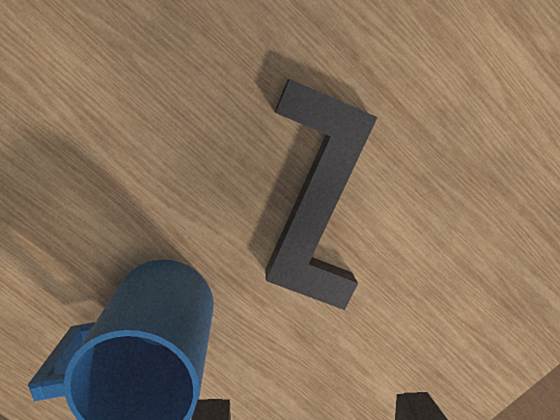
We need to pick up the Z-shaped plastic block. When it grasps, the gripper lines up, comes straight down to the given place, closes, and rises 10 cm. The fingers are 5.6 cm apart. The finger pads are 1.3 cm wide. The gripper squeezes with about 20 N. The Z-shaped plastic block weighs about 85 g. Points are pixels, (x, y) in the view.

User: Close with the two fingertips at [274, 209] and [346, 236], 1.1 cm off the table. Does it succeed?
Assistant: Yes.
